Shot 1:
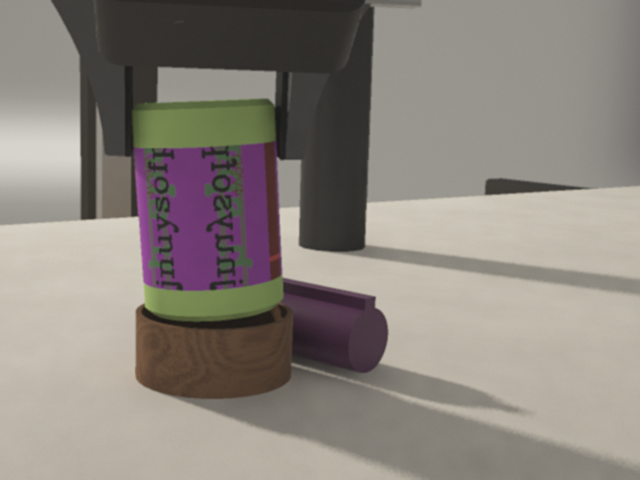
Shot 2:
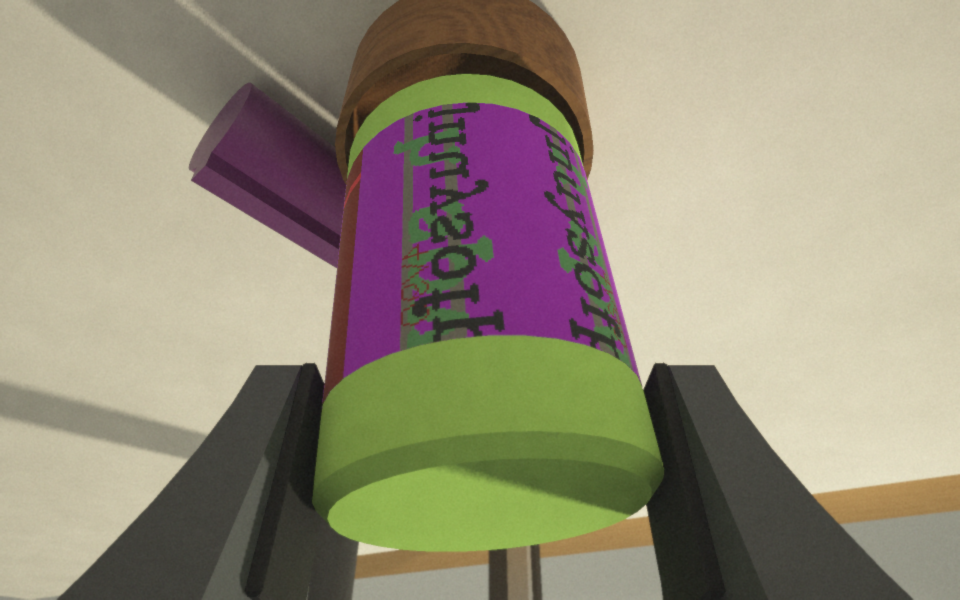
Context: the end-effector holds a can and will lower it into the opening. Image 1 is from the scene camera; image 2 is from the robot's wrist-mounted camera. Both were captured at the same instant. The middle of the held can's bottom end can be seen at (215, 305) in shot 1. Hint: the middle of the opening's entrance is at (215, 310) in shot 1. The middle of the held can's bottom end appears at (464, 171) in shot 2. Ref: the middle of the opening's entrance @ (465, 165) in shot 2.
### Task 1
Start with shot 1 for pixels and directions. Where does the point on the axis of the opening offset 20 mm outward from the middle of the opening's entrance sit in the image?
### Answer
(216, 249)
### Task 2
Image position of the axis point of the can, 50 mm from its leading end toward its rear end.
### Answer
(205, 150)
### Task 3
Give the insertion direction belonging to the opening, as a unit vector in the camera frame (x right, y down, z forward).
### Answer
[-0.03, 0.99, 0.15]
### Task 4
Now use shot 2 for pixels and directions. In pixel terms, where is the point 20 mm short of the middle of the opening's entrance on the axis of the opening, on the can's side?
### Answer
(462, 240)
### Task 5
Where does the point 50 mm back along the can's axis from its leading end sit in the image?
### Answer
(482, 404)
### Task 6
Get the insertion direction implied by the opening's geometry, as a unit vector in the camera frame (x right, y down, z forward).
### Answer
[0.00, -0.81, 0.59]
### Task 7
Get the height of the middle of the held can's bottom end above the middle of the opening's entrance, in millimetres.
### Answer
2 mm
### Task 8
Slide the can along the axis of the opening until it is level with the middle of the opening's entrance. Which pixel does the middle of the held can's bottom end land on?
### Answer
(465, 166)
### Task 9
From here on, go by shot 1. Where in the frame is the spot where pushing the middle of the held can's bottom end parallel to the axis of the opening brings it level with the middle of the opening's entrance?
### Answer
(215, 310)
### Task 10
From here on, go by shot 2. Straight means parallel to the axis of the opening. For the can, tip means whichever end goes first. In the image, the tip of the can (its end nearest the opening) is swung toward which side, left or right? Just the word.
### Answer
left
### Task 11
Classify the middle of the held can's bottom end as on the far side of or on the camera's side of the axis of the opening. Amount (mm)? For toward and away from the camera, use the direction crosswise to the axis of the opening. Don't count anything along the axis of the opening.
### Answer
0 mm
